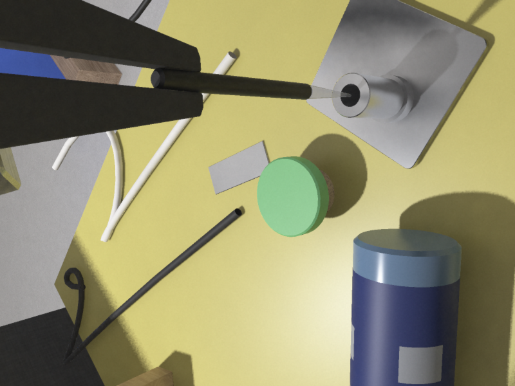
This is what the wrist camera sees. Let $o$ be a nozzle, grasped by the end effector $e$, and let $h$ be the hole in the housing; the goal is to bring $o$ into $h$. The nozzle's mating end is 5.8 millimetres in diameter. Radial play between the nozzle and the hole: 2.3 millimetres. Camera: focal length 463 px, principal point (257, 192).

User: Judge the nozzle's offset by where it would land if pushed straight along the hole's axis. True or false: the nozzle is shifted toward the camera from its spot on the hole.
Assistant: True
